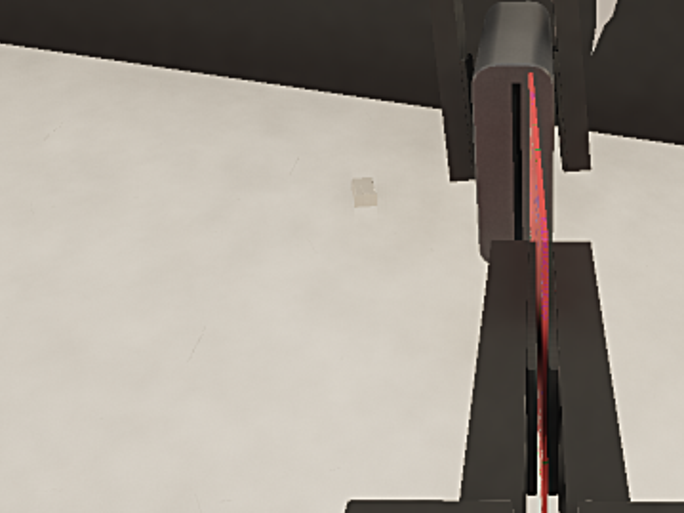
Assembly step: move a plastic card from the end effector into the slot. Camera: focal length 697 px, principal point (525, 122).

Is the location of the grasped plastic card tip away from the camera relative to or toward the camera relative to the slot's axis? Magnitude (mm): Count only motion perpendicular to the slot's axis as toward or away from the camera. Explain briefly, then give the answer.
Tip at (531, 169), slot at (517, 173)
Gap along the axis ≈ 6.5 mm
Pushed straight in, it lands at (531, 157)
Its miss has a component of 16.4 px toward the camera
Scale that way ≈ 3.1 px/mm
Offset = 16.4 / 3.1 = 5.3 mm
Answer: toward, 5.3 mm
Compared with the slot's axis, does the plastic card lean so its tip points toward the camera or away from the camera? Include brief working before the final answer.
Tip at (531, 169)
50 mm back along its center line: (537, 269)
If it were straight, that would be at (530, 295)
The difference has a component of 24.5 px toward the camera
At about 3.89 px/mm, that's 24.5 / 3.89 = 6.3 mm
Its rear end leans asin(6.3 / 50) = 7° that way, so its tip points away from the camera
Answer: away
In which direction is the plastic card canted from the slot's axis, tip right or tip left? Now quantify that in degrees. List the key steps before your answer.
Tip at (531, 169)
50 mm back along its center line: (537, 269)
If it were straight, that would be at (530, 295)
The difference has a component of 6.2 px right
At about 4.94 px/mm, that's 6.2 / 4.94 = 1.3 mm
Its rear end leans asin(1.3 / 50) = 1° that way, so its tip points left
Answer: left, 1°
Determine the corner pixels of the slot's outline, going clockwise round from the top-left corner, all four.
(511, 82), (520, 82), (522, 253), (514, 253)
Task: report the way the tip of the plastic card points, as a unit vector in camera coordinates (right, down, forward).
[-0.02, -0.34, 0.94]
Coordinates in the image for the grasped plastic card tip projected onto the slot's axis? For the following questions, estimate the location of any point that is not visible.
(516, 186)
